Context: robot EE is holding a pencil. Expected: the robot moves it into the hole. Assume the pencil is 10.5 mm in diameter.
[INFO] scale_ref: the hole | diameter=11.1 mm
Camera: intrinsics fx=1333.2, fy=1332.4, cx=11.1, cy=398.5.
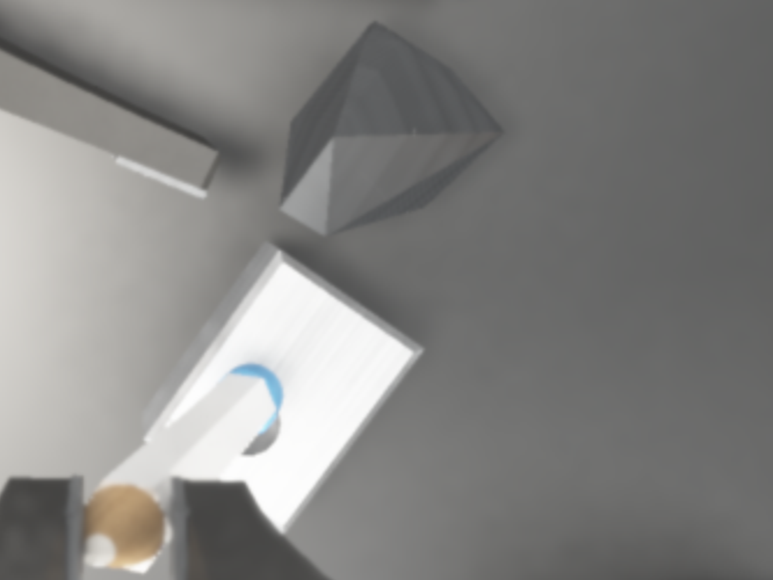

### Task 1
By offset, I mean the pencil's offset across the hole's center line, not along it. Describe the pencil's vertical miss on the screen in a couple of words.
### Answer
Too far up
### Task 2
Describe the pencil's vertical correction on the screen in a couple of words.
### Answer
Move it down
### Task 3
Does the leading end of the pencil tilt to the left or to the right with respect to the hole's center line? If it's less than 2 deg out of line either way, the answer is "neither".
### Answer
right
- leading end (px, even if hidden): (251, 394)
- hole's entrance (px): (248, 424)
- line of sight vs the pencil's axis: 13 deg
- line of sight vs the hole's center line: 13 deg
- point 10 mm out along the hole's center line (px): (253, 437)
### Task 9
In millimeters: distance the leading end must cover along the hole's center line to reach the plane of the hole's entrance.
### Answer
Can't tell exactly from nearly end-on: roughly 0 to 19 mm. A side view would help.
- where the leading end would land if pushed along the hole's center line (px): (248, 387)
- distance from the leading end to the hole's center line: 6 mm
